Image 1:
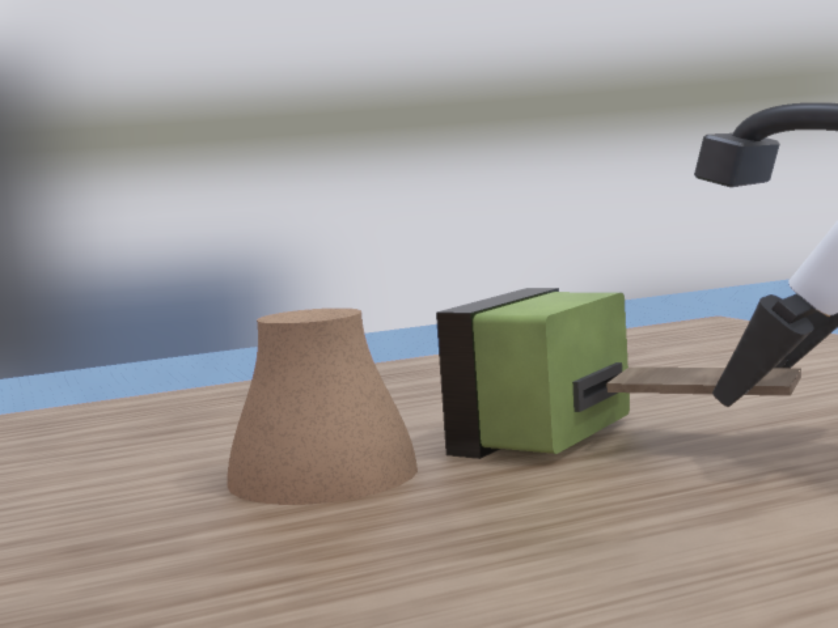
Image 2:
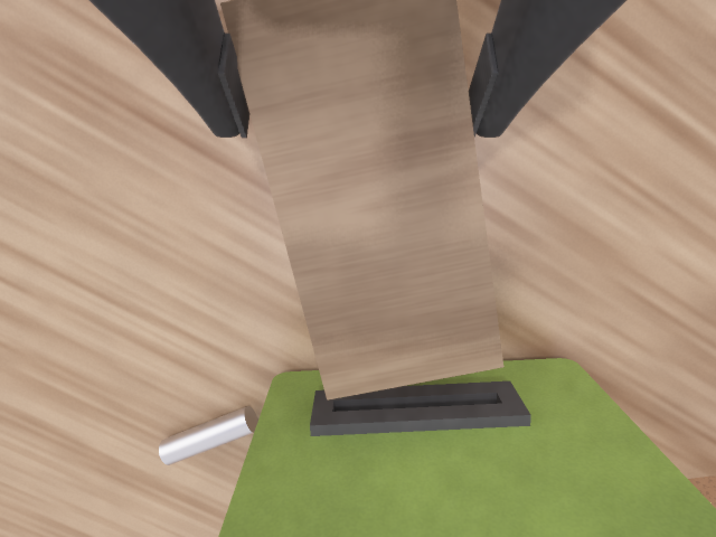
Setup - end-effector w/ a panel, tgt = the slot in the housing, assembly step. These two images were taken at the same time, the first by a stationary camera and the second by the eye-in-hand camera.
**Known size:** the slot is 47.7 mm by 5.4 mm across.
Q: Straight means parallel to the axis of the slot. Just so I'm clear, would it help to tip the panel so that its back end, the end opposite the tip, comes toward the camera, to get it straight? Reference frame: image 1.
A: Yes

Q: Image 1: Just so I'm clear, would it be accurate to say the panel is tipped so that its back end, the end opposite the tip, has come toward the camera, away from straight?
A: No

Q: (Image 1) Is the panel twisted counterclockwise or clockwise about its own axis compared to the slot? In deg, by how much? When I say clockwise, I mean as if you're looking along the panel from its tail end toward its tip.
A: 0.1 degrees counterclockwise

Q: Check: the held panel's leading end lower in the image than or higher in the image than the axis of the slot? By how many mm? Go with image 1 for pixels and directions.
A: 4.6 mm higher

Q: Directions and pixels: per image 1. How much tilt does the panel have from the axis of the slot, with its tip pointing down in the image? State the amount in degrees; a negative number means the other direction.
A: 2.0

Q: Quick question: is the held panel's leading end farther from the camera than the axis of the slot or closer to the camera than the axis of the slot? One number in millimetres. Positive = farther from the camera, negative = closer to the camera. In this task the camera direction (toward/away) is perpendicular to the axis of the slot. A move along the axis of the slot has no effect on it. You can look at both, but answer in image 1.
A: 0.1
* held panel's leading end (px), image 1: (618, 379)
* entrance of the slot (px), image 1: (601, 386)
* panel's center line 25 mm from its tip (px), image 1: (662, 379)
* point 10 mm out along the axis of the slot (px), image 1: (617, 387)
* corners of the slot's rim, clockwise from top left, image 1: (583, 390), (618, 373), (619, 382), (583, 399)
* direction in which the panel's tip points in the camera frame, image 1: [-0.90, 0.01, 0.43]
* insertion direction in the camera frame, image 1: [-0.83, -0.01, 0.56]
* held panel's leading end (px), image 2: (413, 379)
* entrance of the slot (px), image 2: (415, 401)
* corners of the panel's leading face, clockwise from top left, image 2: (328, 390), (498, 358), (504, 367), (327, 400)
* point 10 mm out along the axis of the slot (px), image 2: (415, 370)
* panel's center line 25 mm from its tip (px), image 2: (396, 294)
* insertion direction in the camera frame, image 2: [0.06, 0.95, 0.30]
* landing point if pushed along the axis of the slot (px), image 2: (414, 411)
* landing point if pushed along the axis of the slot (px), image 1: (602, 378)

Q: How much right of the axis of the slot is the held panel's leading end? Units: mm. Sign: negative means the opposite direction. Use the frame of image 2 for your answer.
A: -0.6

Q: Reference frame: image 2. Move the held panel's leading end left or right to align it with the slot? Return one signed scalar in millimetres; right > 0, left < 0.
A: 0.6
